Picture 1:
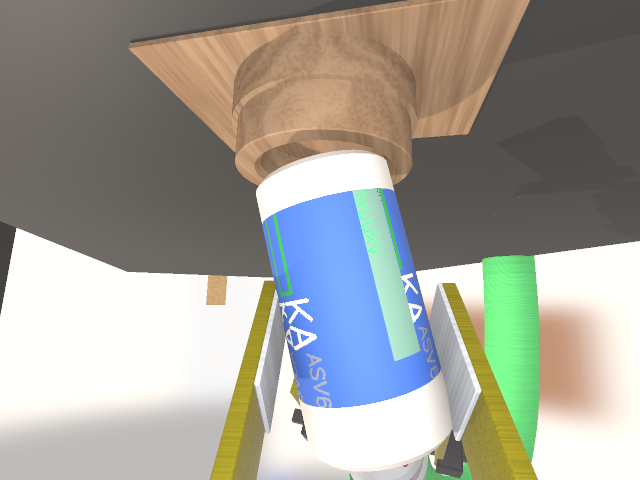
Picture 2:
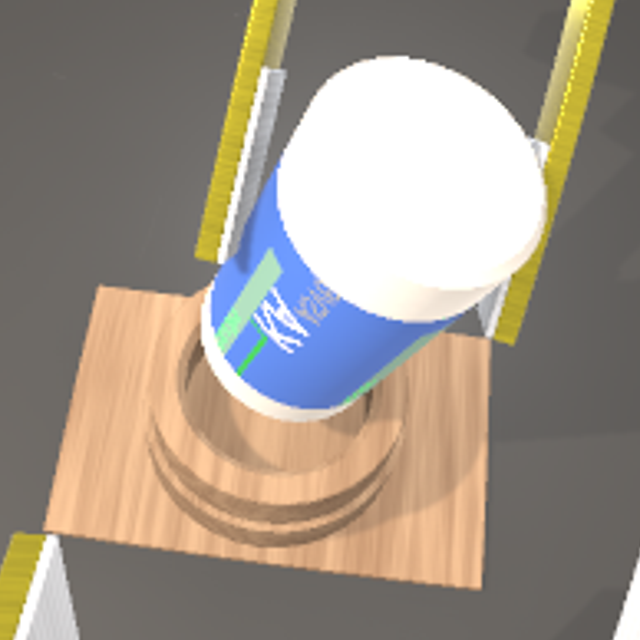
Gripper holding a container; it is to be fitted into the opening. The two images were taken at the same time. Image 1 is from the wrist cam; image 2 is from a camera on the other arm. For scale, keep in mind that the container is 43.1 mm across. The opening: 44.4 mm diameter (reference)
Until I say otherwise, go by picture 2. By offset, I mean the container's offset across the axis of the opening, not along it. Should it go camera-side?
Yes.
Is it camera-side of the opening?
No.
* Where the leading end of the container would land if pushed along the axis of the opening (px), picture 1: (320, 161)
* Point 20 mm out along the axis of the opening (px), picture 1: (322, 227)
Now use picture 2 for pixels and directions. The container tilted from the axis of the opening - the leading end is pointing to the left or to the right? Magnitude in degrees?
13.1° left
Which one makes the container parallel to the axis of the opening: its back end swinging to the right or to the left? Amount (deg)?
13.1° left
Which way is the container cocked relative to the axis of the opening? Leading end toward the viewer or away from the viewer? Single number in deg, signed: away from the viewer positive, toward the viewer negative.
5.6
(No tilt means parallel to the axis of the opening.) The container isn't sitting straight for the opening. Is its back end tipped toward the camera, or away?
Toward
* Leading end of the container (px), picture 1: (320, 176)
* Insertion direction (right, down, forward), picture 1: [0.02, -0.98, 0.18]
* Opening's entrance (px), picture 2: (280, 379)
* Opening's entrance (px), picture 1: (323, 172)
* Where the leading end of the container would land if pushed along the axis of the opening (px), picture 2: (288, 345)
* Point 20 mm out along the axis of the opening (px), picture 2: (286, 338)
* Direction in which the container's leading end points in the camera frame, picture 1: [-0.22, -0.97, 0.12]
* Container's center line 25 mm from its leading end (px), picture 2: (324, 293)
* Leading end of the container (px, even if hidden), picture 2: (289, 334)
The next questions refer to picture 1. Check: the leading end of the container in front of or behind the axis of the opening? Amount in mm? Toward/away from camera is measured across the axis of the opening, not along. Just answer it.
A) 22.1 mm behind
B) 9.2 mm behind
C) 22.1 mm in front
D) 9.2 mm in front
D
